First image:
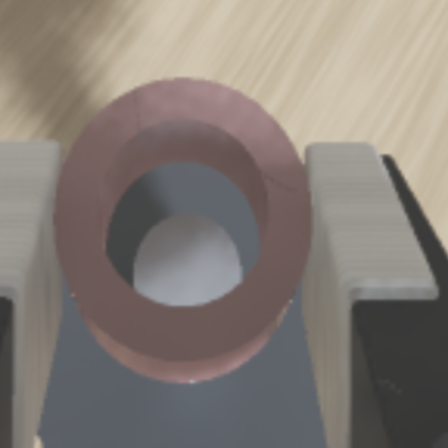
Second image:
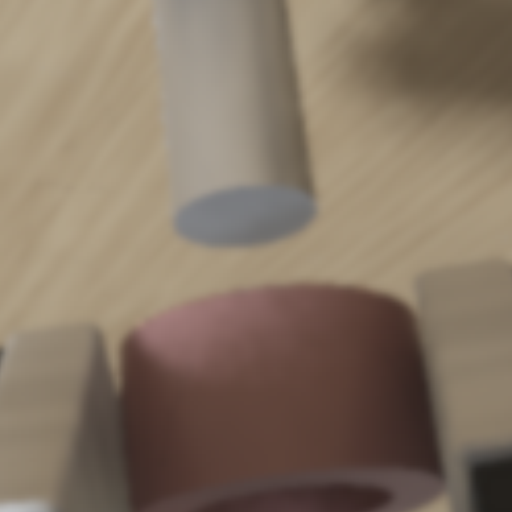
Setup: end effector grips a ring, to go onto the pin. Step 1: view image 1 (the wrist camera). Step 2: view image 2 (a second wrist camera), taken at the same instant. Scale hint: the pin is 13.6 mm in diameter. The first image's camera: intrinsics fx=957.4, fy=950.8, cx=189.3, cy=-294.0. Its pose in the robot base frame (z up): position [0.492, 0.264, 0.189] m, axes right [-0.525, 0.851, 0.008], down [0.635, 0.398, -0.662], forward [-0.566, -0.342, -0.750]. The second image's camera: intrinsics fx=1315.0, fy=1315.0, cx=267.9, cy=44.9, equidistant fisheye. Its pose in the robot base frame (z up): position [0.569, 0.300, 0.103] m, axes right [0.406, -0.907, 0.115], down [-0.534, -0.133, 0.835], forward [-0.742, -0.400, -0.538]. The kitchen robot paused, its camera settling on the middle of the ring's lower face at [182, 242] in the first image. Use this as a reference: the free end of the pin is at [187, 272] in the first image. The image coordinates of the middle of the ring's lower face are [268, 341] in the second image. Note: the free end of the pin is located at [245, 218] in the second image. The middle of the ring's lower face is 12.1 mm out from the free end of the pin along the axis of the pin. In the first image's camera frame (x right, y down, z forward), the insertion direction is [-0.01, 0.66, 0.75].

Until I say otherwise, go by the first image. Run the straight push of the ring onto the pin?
Yes. It's lined up and straight, so push it straight on.
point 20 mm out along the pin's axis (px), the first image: [188, 233]
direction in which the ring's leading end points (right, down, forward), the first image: [-0.01, 0.66, 0.75]
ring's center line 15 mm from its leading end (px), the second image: [288, 502]
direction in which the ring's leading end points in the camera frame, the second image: [-0.11, -0.84, 0.54]
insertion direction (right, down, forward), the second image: [-0.12, -0.83, 0.54]
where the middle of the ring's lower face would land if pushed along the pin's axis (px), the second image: [253, 220]
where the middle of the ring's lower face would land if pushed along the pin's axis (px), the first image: [182, 265]
